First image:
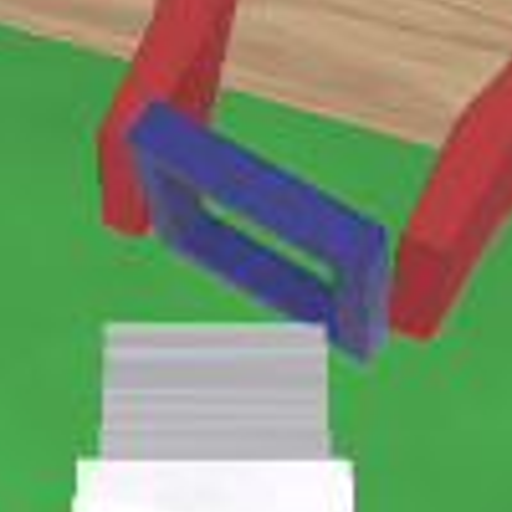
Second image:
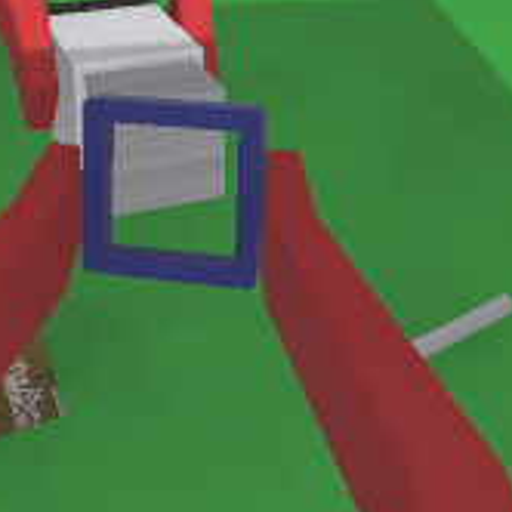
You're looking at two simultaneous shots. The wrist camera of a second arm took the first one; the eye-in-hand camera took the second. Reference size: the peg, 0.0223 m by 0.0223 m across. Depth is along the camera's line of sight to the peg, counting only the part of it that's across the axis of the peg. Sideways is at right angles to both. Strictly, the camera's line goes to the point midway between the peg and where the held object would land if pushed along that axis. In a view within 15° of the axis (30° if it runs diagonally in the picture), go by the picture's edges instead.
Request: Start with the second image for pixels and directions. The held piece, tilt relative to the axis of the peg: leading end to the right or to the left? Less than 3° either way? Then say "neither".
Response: Right

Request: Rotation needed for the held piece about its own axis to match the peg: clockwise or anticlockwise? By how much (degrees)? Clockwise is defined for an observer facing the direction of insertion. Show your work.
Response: Across its leading end, its midline runs from (92, 178) to (265, 194)
Matched to the peg, that would run from (92, 182) to (265, 190)
So it's rolled about 3° clockwise
Final answer: Anticlockwise, 3°

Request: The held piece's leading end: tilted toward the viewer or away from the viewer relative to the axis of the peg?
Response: Away

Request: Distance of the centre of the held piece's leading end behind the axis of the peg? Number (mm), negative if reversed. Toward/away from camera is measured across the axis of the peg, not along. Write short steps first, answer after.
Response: The second image: leading end at (177, 186), peg at (168, 153)
The first image: leading end at (249, 256), peg at (216, 378)
Let g be the gap along the axis, d the offset away from the second image's camera, and s the offset to the right in the second image
s ≈ -2.4 mm
In the second image it looks 5.4 mm out along the axis: 0.52 g + 0.85 d + 0.01 s = 5.4
In the first image it looks 13.7 mm out along the axis: 0.86 g - 0.43 d + 0.26 s = 13.7
Solving: g = 15.2 mm, d = -2.9 mm
Final answer: -2.9
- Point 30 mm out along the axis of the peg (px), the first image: (218, 157)
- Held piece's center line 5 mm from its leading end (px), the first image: (274, 221)
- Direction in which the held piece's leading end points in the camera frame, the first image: [-0.55, 0.80, -0.25]
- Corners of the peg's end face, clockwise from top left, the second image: (107, 106), (225, 88), (224, 195), (112, 216)
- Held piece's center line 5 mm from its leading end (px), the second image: (169, 193)
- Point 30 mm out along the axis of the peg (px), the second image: (229, 231)
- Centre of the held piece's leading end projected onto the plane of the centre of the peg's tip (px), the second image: (149, 150)
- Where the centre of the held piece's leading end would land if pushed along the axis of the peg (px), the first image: (249, 373)

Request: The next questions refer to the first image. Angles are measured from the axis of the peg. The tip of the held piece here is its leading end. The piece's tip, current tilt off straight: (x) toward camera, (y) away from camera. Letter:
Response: y

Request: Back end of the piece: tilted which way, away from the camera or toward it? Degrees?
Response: Toward the camera, 16°
